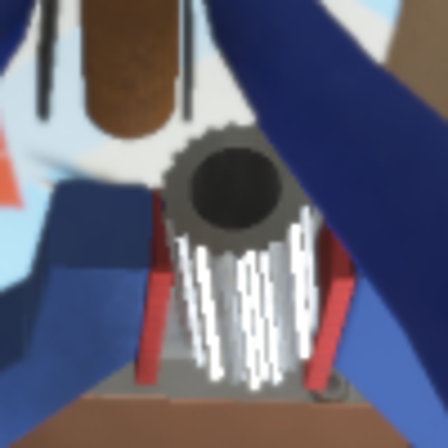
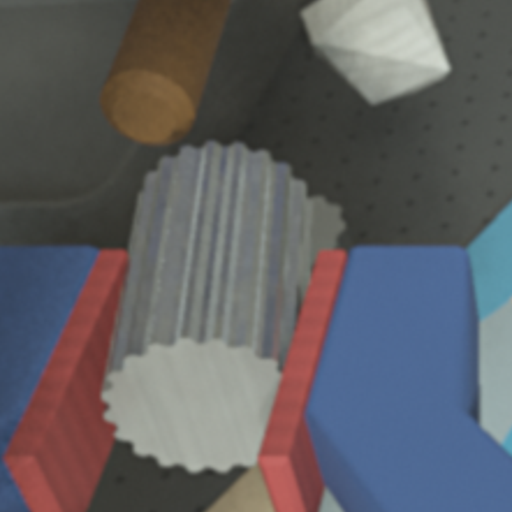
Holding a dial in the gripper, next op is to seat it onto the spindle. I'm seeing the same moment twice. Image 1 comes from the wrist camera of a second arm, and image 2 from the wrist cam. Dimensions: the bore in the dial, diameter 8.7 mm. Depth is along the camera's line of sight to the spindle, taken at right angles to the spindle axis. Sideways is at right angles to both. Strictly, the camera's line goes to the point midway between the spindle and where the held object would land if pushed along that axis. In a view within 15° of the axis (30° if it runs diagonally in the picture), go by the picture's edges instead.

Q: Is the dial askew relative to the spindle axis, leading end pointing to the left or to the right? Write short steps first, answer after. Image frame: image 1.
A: Leading end at (235,187)
20 mm back along its center line: (247,297)
If it were straight, that would be at (229,298)
The difference has a component of 17.7 px to the right
At about 9.95 px/mm, that's 17.7 / 9.95 = 1.8 mm
Its tail end leans asin(1.8 / 20) = 5° that way, so its leading end points to the left
=> left
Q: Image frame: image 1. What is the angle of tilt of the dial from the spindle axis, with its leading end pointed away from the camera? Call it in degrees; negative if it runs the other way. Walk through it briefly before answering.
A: Leading end at (235,187)
20 mm back along its center line: (247,297)
If it were straight, that would be at (229,298)
The difference has a component of 0.3 px further from the camera
At about 9.44 px/mm, that's 0.3 / 9.44 = 0.0 mm
Its tail end leans asin(0.0 / 20) = 0° that way
=> 0
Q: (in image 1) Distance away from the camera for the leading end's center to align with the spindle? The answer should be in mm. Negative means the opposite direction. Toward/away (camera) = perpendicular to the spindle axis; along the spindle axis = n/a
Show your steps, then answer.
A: Image 1: leading end at (235,187), spindle at (130,107)
Image 2: leading end at (227,209), spindle at (144,117)
Let g be the gap along the axis, d the offset away from image 1's camera, and s the offset to the right in image 1
s ≈ 9.7 mm
In image 1 it looks 7.4 mm out along the axis: 0.56 g - 0.83 d + 0.04 s = 7.4
In image 2 it looks 5.0 mm out along the axis: 0.61 g + 0.68 d - 0.4 s = 5.0
Solving: g = 13.7 mm, d = 0.8 mm
=> -0.8
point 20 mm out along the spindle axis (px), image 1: (132,230)
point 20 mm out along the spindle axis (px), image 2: (94,257)
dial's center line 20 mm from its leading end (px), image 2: (209,371)
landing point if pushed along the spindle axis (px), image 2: (251,117)
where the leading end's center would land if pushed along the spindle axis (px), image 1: (239,102)
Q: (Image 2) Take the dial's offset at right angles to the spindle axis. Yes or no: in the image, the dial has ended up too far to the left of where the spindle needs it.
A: No
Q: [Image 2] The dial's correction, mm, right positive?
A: -8.9 mm
